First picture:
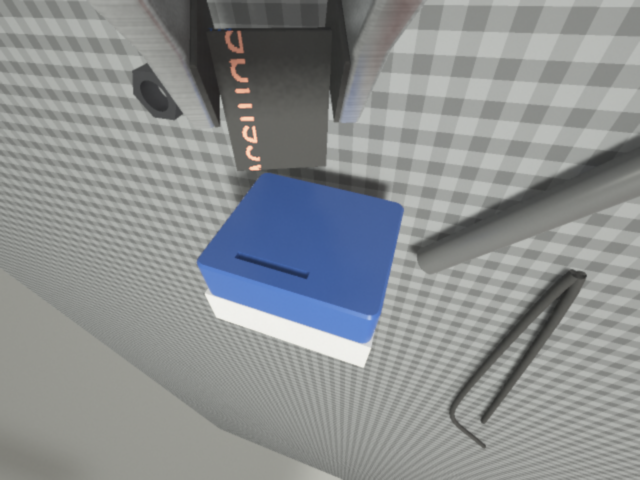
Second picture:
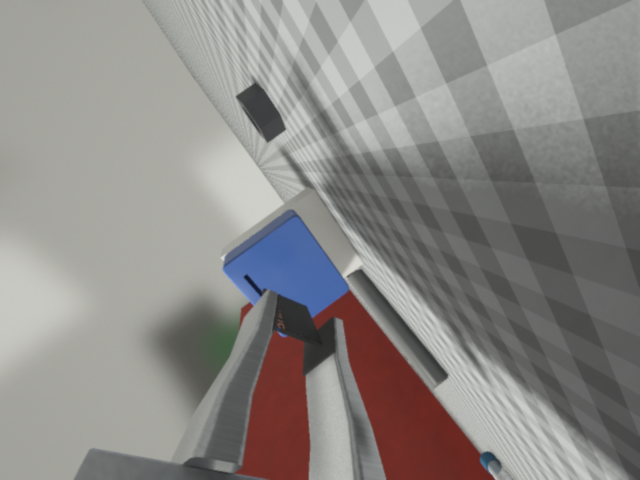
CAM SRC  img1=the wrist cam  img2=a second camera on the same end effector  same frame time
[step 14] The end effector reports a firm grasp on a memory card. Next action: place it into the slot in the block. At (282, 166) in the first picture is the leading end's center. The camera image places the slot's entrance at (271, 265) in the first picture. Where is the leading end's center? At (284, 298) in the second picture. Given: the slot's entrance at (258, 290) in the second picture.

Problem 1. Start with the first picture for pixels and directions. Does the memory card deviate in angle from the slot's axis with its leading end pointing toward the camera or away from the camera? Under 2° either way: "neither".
neither

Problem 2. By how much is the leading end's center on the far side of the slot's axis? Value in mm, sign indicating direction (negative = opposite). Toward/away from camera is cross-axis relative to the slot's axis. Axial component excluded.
12

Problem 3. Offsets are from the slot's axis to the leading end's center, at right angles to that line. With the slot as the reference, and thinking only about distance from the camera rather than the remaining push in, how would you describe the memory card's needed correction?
Closer to the camera

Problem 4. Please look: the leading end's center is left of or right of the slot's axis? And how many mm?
7 mm right

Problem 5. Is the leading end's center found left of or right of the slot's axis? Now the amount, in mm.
7 mm right

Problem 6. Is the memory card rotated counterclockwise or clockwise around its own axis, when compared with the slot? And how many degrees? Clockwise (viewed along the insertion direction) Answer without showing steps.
25.3° counterclockwise

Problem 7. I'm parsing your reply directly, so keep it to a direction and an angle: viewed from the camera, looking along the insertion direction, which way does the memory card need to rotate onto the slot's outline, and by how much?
clockwise 25.3°
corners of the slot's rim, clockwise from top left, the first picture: (238, 251), (309, 272), (306, 279), (234, 257)
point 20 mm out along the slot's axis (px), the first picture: (264, 220)
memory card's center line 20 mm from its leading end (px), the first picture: (275, 92)
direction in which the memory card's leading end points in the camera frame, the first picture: [-0.02, 0.65, 0.76]
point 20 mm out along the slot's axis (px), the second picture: (260, 307)
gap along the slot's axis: 28 mm
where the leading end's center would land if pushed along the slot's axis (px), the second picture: (278, 276)
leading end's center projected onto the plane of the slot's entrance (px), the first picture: (288, 234)
